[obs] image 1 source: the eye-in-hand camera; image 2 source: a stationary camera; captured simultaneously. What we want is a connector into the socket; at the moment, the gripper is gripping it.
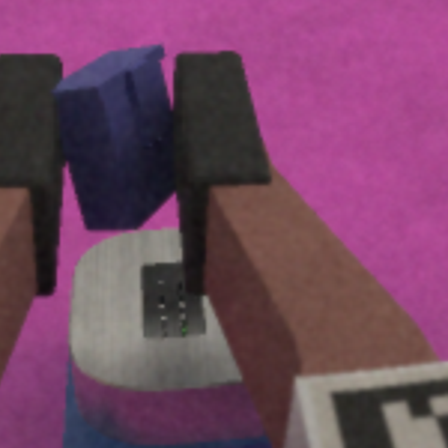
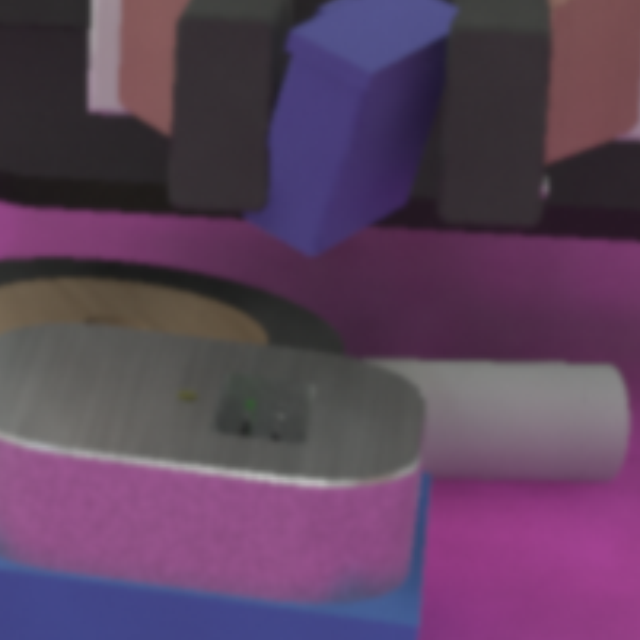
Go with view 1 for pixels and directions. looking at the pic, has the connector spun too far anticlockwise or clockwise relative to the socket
clockwise
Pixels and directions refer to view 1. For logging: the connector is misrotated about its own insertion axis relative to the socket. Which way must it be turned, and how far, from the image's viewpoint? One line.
counterclockwise 26 degrees
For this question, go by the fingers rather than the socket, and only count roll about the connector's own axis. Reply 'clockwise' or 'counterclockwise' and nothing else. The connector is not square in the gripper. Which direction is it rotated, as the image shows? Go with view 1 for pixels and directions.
clockwise
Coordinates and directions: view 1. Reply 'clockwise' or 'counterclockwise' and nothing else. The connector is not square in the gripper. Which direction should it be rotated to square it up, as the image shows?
counterclockwise
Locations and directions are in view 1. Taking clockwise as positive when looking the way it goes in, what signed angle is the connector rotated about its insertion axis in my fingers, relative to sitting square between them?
28°
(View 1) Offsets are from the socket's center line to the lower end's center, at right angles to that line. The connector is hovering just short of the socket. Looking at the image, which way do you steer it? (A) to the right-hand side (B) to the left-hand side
A
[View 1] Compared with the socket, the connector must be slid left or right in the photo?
Right
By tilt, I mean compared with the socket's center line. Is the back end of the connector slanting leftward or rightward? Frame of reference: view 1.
It slants leftward.
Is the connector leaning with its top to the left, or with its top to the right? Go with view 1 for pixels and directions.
Top to the left
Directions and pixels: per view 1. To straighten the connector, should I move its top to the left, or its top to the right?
Top to the right
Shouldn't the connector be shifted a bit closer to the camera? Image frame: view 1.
No
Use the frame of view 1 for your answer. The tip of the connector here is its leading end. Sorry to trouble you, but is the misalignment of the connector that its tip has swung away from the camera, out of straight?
No
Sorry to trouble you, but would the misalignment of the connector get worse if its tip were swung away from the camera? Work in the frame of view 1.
No
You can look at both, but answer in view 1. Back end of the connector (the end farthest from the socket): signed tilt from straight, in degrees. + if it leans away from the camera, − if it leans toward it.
13°
